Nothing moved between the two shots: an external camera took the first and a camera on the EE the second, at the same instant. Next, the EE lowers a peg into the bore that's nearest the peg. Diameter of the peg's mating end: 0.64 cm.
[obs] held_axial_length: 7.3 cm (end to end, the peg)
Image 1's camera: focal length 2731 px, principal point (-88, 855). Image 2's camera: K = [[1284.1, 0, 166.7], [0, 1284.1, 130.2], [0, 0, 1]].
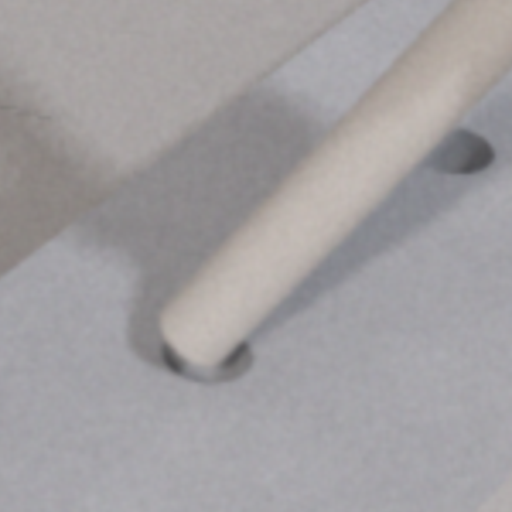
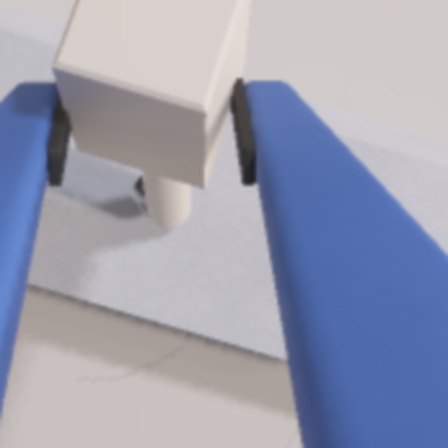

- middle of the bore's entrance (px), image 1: (207, 354)
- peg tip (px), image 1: (190, 335)
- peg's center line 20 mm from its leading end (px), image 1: (344, 176)
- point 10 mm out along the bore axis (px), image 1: (220, 251)
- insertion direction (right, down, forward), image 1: [-0.03, 0.67, 0.74]
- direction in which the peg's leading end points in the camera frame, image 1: [-0.50, 0.46, 0.74]
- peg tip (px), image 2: (169, 207)
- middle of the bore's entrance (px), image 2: (157, 194)
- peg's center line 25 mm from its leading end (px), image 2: (165, 159)
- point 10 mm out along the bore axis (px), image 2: (157, 213)
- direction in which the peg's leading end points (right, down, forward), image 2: [0.02, 0.30, 0.95]
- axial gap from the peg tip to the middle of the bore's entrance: 2.7 mm
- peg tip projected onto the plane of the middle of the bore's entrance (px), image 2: (169, 202)
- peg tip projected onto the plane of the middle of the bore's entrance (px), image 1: (187, 363)
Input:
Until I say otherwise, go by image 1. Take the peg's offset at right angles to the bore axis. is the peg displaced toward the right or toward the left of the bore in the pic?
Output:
toward the left
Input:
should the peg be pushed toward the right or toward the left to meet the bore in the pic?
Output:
toward the right
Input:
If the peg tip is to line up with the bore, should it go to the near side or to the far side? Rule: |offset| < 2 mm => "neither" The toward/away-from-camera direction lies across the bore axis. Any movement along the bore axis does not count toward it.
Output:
neither
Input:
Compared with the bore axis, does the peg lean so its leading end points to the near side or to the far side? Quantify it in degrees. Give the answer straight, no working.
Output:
6 degrees to the far side
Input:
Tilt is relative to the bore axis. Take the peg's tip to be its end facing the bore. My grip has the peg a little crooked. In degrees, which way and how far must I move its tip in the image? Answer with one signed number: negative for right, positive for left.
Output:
-30°
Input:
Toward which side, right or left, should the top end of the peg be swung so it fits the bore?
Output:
left
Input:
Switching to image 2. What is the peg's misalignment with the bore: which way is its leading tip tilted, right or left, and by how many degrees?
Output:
Right, 2 degrees
